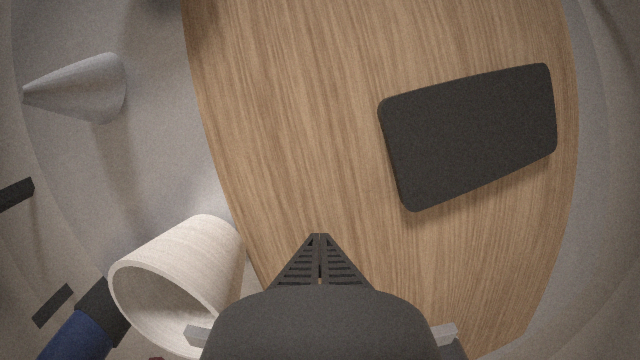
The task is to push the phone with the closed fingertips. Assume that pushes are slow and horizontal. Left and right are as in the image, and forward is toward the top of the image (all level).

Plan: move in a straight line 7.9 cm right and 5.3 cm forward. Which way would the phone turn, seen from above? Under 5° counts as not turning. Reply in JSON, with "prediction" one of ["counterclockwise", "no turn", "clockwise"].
{"prediction": "no turn"}

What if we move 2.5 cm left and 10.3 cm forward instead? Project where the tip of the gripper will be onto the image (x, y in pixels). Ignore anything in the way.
(275, 72)
